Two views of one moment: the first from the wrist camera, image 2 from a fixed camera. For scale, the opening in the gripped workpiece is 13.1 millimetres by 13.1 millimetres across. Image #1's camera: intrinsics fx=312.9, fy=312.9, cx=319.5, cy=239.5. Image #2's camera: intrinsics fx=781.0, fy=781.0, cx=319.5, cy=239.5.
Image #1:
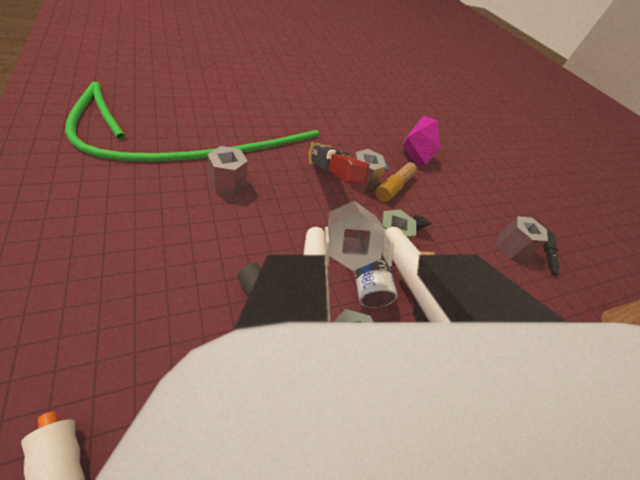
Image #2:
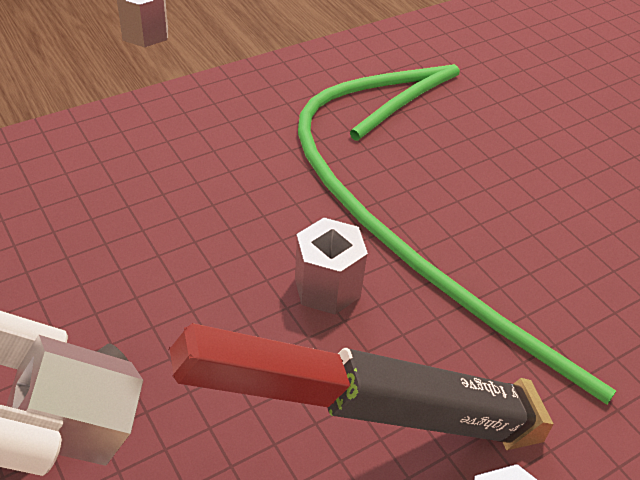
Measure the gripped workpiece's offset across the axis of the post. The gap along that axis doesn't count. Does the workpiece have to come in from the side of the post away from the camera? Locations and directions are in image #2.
Yes
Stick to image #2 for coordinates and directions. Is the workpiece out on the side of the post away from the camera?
Yes
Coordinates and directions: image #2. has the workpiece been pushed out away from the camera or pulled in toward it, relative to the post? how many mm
pushed out away from the camera, 24 mm
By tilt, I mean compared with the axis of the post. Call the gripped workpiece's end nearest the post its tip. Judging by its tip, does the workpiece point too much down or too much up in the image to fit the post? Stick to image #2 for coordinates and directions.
down
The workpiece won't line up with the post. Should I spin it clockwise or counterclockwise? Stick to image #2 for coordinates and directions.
Spin it 4° clockwise.
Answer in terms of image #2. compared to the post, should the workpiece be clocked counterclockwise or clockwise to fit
clockwise
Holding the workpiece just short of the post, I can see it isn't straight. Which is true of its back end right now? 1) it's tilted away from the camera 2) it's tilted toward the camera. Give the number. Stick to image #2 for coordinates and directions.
1
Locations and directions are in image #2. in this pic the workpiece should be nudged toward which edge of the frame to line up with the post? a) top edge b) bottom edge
a
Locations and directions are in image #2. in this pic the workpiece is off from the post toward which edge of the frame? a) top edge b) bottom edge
b
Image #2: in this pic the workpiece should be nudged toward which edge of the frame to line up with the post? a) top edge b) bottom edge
a
